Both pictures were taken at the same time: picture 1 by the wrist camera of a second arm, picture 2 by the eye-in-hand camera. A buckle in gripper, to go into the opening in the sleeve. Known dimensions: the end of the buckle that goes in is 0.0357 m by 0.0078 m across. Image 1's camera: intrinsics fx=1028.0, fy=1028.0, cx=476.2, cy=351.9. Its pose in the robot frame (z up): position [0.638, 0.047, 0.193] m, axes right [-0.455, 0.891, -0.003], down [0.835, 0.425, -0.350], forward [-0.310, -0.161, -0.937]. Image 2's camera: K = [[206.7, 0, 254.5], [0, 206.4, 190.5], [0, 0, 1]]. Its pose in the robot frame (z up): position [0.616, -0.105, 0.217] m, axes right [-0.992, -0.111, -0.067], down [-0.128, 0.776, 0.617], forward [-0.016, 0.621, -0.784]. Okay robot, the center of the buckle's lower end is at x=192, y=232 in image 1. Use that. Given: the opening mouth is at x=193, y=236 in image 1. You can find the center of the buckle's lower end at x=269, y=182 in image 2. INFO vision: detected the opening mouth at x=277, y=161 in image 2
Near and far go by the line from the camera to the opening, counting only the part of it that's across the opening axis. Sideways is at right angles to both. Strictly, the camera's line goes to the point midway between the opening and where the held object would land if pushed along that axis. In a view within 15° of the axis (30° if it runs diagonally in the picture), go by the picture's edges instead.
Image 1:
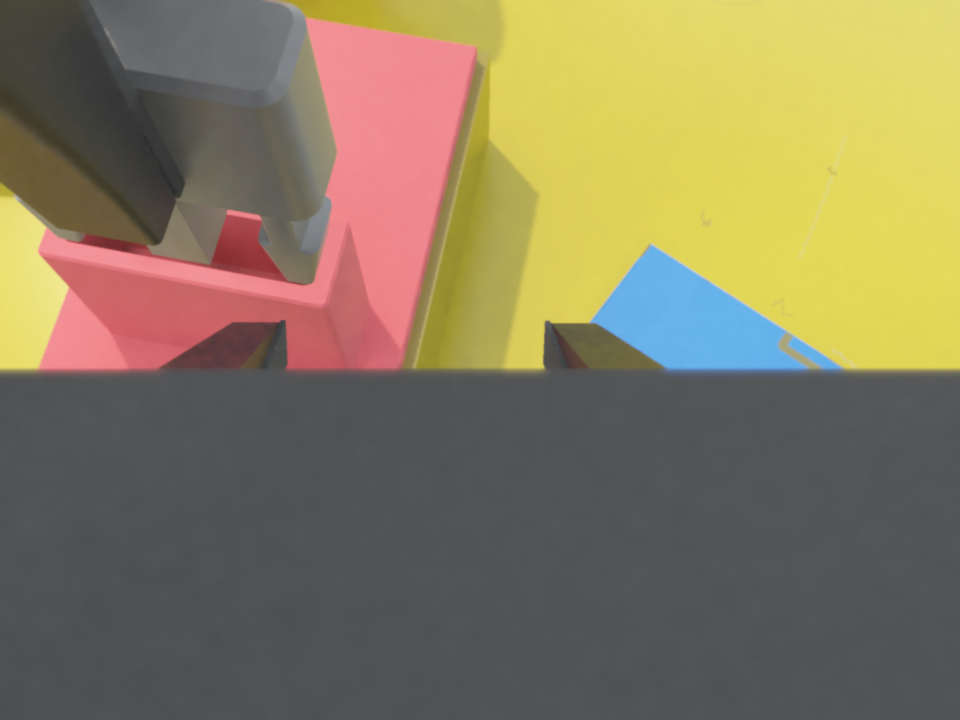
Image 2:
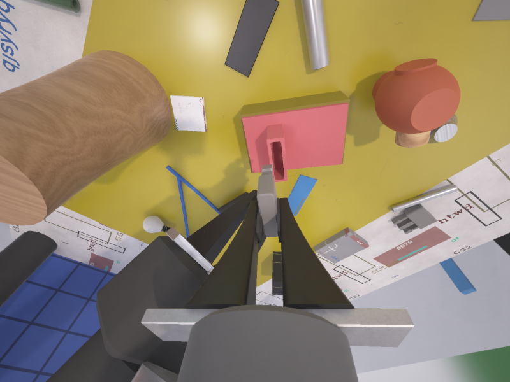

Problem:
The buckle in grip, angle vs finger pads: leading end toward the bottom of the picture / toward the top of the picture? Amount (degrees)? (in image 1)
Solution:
0°
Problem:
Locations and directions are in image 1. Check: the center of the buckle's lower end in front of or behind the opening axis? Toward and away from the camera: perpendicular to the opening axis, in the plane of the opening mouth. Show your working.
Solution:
Image 1: leading end at x=192, y=232, opening at x=193, y=236
Image 2: leading end at x=269, y=182, opening at x=277, y=161
Let g be the gap along the axis, d the offset away from image 1's camera, and s the offset to the right in image 1
s ≈ 0.1 mm
In image 1 it looks 0.5 mm out along the axis: 0.51 g + 0.86 d = 0.5
In image 2 it looks 15.5 mm out along the axis: 0.5 g - 0.62 d + 0.6 s = 15.5
Solving: g = 18.2 mm, d = -10.2 mm
Final answer: In front
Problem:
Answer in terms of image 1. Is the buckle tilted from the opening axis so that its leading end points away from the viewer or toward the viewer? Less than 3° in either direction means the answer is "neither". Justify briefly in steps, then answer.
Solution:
If it were straight, the buckle would be seen about 31° from end-on
It's seen about 31° from end-on
Its back end leans 31 - 31 = 0°
Final answer: neither
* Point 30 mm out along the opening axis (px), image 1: x=124, y=114
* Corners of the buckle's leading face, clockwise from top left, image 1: x=75, y=181, x=329, y=227, x=313, y=285, x=54, y=237
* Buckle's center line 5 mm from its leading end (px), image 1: x=180, y=212
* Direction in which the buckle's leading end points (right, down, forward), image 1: [0.00, 0.35, 0.94]
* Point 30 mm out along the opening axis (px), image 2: x=278, y=182
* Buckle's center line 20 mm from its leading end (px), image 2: x=269, y=198
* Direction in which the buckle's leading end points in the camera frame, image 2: [0.07, -0.62, 0.78]
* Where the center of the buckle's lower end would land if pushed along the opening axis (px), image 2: x=269, y=169
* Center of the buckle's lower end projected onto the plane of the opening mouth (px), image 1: x=226, y=293
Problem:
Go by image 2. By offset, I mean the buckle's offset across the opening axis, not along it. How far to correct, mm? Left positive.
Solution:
-6.7 mm
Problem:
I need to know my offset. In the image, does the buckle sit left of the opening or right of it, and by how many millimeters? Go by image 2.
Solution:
Left of it, 6.7 mm
